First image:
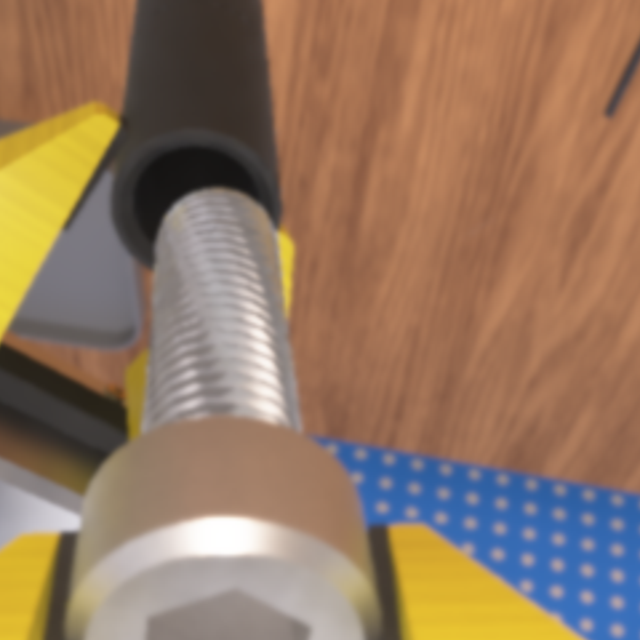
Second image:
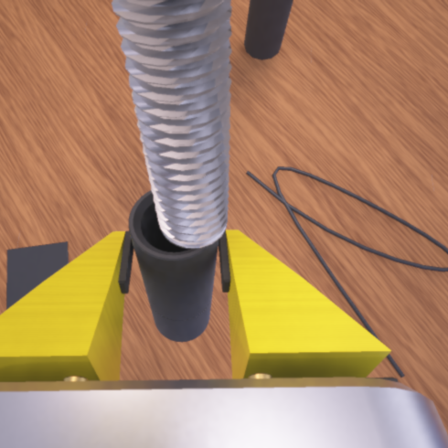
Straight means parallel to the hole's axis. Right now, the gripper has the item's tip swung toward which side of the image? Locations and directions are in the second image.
Right
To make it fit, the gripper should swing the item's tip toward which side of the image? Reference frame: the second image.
Left
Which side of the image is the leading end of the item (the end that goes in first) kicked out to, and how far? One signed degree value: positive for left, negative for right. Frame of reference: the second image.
-3°
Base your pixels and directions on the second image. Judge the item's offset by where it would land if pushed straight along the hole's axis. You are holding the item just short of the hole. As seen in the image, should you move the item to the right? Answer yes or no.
No
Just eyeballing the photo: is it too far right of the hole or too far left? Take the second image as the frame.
It's too far right.
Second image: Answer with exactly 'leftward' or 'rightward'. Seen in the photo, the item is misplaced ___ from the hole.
rightward
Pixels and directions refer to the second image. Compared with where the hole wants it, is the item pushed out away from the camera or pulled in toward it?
Pulled in
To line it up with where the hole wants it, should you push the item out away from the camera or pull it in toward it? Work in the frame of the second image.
Push out
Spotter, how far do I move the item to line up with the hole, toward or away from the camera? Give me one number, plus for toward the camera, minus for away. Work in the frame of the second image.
-2.2 mm
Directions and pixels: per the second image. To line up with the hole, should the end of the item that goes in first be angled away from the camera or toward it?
away
